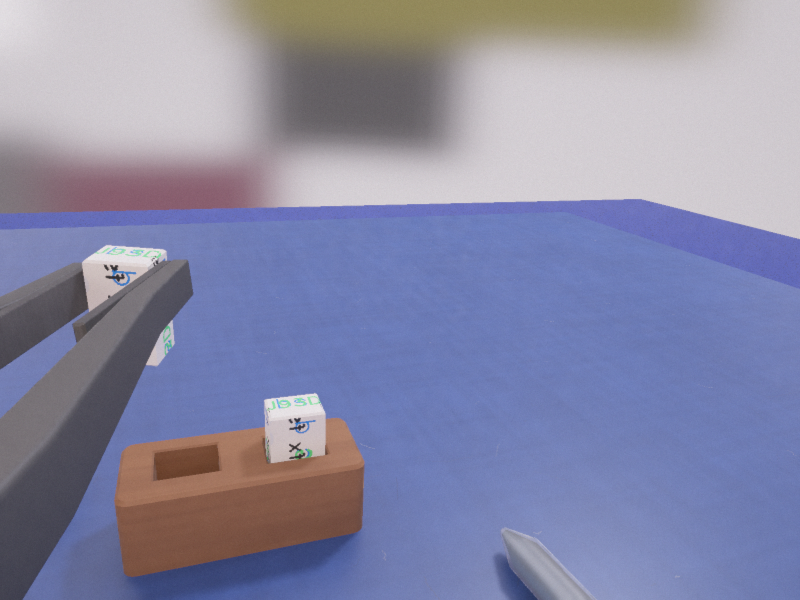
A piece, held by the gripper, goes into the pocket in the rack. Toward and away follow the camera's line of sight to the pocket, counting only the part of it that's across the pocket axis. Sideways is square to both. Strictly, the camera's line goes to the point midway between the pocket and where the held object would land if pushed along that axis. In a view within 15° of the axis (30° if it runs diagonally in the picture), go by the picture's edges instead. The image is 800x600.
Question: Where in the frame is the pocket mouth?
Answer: [186, 460]

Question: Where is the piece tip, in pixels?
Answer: [137, 354]

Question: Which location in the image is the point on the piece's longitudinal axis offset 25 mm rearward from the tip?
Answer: [126, 266]

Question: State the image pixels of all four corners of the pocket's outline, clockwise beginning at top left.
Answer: [154, 451], [217, 442], [220, 469], [152, 480]

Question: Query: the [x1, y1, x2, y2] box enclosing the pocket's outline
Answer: [152, 442, 220, 480]

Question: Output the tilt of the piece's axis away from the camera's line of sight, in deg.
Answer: 62.1°

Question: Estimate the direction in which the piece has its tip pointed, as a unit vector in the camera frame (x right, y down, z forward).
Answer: [-0.07, 0.91, 0.40]

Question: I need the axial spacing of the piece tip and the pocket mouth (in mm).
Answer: 31 mm

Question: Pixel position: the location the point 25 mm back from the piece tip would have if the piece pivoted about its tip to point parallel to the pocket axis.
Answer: [127, 264]

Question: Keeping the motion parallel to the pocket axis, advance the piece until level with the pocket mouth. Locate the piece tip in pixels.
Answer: [147, 452]

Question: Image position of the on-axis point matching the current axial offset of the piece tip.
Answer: [178, 360]

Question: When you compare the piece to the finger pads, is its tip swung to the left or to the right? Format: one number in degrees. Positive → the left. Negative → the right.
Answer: 6.1

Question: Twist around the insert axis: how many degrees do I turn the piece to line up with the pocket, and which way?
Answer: 19.6°, counterclockwise

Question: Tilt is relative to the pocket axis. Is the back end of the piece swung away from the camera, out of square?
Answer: No

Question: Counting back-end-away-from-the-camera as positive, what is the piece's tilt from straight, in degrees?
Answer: -4.1 degrees

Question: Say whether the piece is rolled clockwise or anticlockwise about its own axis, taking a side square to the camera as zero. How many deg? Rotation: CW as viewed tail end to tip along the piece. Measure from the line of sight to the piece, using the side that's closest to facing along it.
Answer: clockwise, 25.4°

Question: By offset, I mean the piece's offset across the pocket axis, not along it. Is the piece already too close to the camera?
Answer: No

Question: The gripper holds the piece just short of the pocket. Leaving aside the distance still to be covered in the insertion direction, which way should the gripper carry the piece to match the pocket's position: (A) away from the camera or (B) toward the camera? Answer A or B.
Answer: B
